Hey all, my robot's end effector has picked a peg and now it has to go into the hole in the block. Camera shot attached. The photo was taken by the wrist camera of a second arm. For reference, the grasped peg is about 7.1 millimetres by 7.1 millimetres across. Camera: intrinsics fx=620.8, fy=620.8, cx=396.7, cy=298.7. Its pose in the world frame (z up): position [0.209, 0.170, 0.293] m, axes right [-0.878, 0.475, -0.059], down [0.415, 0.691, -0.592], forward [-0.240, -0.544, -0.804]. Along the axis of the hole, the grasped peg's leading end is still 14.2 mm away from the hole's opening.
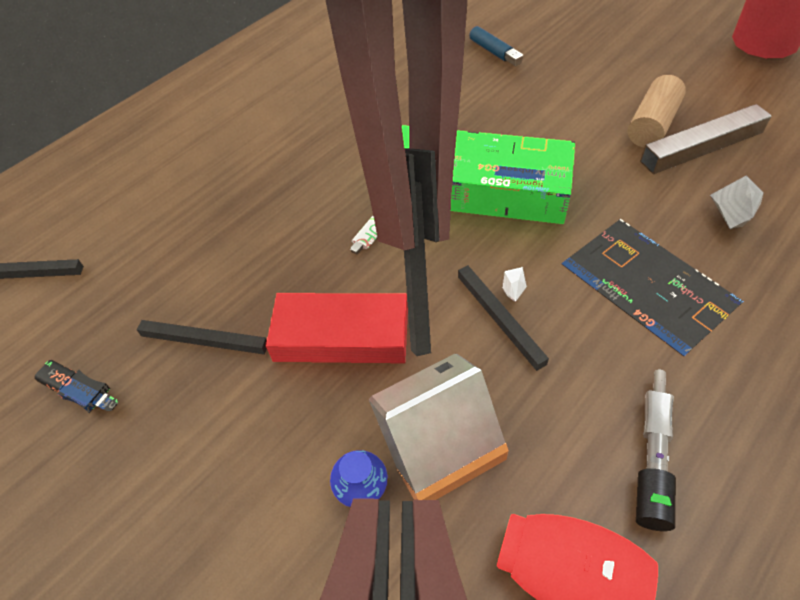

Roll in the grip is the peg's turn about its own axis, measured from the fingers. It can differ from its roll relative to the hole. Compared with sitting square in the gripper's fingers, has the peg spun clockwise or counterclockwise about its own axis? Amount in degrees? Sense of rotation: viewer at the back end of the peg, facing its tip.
Hard to tell from this view: probably between 27.0° clockwise and 3.0° counterclockwise. A closer look or another angle would help.

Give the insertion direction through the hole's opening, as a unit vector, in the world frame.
[0.00, 0.59, -0.81]

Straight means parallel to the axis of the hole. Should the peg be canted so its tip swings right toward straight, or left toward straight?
Right

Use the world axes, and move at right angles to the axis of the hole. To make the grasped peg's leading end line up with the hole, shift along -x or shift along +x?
-x

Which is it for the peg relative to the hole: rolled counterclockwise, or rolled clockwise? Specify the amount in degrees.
Can't tell exactly from this view: somewhere between 7.0° clockwise and 24.0° counterclockwise. A closer look or another angle would help.

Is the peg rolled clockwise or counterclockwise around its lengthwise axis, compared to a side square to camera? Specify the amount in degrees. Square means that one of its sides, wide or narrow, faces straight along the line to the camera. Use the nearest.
Unclear from this view: probably between 2.0° clockwise and 29.0° counterclockwise. A closer look or another angle would help.

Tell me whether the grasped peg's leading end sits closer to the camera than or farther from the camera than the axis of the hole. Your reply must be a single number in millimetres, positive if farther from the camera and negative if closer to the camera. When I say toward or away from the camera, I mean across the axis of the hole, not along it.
-6

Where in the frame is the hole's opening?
[443, 367]

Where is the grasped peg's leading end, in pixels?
[421, 351]

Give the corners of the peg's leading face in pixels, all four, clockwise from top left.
[410, 350], [425, 347], [431, 353], [416, 356]

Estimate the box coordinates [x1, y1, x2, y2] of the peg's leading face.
[410, 347, 431, 356]

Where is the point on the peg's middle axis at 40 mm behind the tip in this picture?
[415, 267]

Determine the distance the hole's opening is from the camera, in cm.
29.2 cm

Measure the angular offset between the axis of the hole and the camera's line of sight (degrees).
63.2°

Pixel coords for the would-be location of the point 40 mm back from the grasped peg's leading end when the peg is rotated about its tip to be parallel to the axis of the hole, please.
[391, 272]

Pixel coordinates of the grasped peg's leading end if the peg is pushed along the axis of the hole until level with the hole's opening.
[430, 378]
